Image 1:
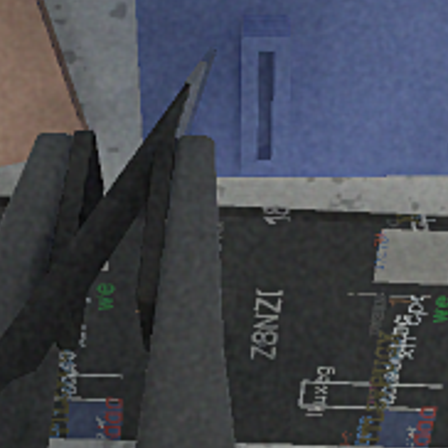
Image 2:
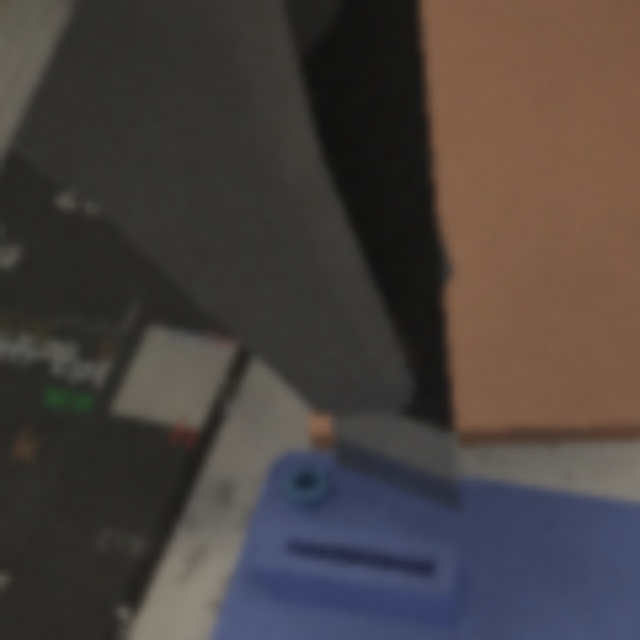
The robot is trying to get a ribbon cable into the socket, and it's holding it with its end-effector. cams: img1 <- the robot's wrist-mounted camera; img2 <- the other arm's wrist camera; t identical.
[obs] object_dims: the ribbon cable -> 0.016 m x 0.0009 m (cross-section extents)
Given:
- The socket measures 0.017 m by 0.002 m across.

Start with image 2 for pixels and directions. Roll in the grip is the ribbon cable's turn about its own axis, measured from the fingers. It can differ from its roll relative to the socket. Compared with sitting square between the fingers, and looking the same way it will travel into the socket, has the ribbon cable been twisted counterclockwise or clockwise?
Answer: clockwise
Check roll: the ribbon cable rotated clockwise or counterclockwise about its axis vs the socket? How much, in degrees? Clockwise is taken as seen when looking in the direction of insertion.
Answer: 17° clockwise
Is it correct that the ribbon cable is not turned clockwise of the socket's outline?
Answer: No
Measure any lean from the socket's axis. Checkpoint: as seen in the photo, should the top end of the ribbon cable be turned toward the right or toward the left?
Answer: left
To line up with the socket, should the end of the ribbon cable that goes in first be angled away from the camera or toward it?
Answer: away
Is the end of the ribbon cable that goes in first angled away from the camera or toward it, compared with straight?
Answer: toward
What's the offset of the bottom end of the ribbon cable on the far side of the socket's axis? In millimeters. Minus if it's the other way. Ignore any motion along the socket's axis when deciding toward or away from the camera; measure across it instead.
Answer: 6.9
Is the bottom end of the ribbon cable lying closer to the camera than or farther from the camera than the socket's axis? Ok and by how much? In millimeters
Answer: 6.9 mm farther
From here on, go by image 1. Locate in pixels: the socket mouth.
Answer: (265, 108)
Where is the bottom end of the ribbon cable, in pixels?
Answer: (197, 97)
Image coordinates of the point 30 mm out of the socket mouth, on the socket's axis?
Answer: (274, 244)
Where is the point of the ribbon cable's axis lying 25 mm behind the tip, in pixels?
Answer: (127, 199)
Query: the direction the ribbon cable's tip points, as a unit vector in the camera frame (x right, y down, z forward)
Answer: [0.25, -0.46, 0.85]
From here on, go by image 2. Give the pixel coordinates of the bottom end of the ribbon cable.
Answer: (399, 486)
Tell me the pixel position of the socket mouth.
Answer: (359, 556)
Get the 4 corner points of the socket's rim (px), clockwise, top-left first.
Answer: (286, 537), (437, 560), (433, 575), (281, 551)
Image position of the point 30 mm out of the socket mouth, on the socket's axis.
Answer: (299, 375)
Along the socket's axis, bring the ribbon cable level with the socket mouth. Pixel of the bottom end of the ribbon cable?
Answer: (401, 491)
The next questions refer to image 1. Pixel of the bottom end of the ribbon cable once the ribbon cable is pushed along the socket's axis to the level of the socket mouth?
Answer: (197, 94)
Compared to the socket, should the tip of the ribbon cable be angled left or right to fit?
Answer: Left.
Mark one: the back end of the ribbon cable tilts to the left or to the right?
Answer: left
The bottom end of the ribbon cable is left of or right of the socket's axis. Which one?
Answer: Left
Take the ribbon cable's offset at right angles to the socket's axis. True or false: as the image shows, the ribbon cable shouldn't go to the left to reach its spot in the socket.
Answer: True
